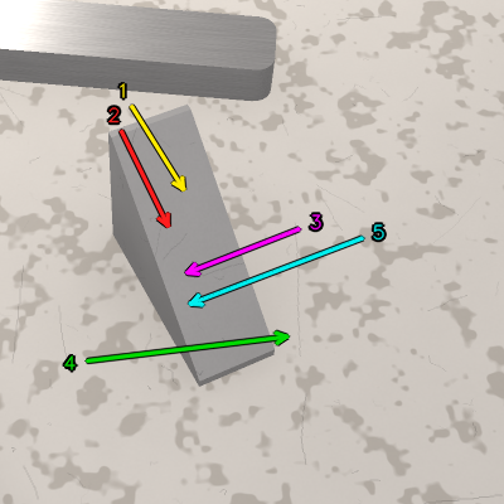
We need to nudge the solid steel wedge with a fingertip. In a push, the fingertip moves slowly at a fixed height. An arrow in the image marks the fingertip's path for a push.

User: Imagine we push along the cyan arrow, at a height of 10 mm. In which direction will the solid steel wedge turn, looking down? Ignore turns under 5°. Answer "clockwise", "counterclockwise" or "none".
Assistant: clockwise
